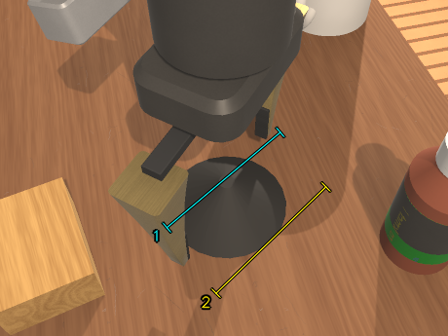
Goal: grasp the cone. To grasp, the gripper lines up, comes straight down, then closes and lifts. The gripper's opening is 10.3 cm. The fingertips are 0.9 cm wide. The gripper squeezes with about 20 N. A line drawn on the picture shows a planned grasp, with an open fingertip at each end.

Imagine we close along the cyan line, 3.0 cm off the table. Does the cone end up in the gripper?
No.
